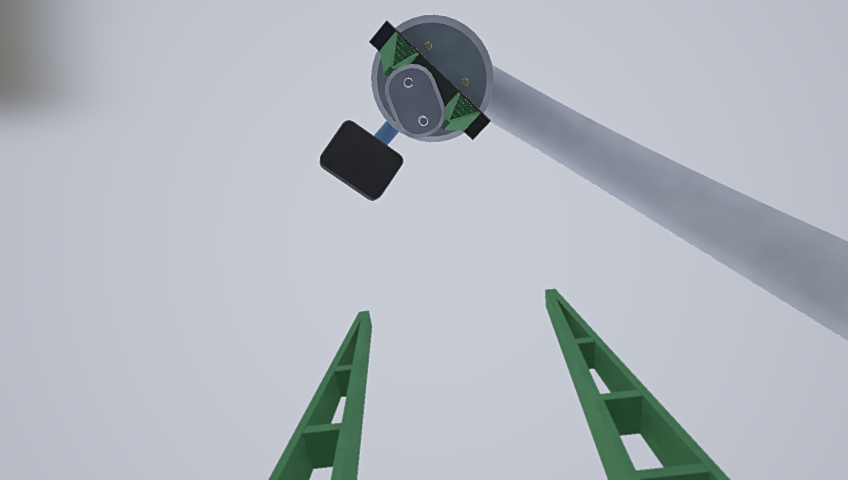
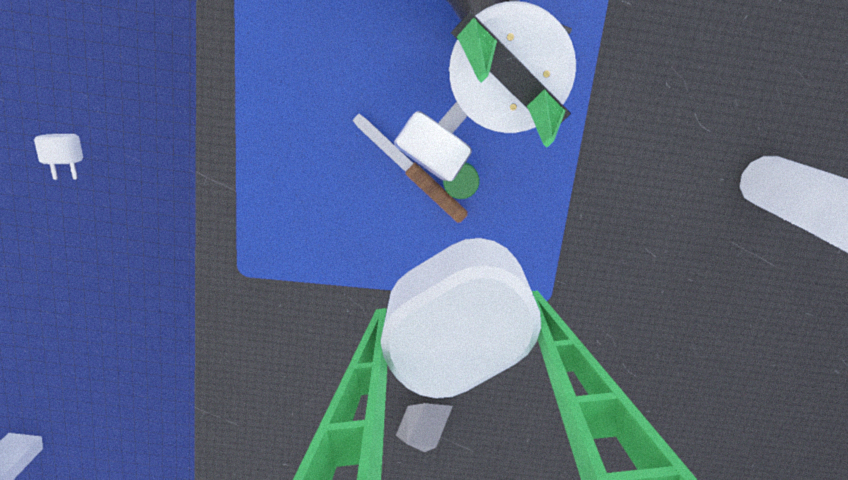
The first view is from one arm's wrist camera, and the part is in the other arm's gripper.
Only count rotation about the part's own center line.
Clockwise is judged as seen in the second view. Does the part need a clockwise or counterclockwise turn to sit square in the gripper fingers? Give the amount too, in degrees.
clockwise, 26°

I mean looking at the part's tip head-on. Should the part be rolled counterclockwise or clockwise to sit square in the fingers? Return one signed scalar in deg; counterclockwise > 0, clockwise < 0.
+26

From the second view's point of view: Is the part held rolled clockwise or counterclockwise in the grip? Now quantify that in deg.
counterclockwise, 26°

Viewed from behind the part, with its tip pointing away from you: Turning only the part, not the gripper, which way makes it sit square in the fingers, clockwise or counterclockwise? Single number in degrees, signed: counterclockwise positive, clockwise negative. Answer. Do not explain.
-26
